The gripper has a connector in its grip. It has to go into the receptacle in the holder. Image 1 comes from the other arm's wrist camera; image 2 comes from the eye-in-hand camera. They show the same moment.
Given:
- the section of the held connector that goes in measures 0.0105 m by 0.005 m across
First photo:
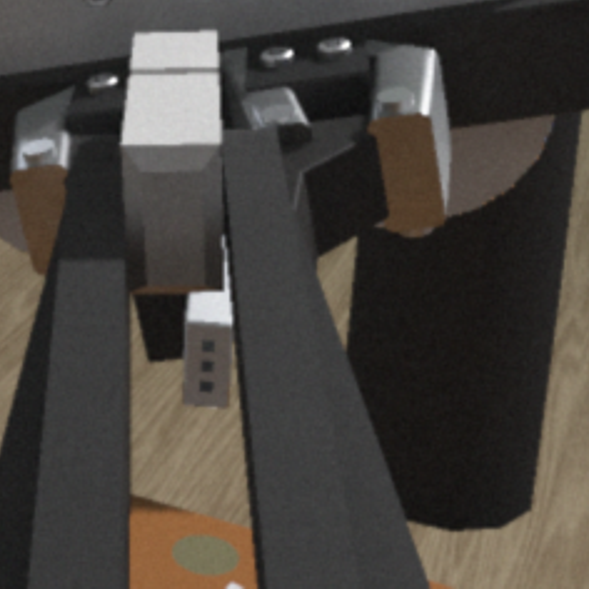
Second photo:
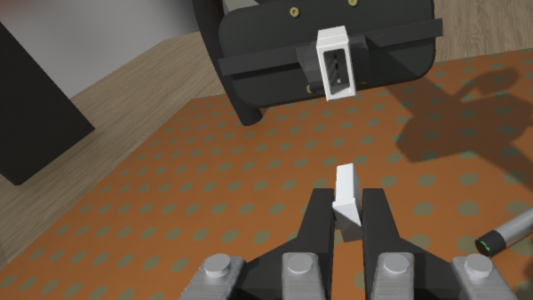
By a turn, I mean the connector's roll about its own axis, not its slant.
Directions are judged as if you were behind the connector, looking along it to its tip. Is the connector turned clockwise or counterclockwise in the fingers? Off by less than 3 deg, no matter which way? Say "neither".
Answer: Counterclockwise
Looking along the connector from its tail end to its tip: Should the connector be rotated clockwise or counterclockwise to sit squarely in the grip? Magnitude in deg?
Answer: Clockwise, 13 deg
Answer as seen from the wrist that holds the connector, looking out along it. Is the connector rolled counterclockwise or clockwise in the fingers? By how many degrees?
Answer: Counterclockwise, 13 deg
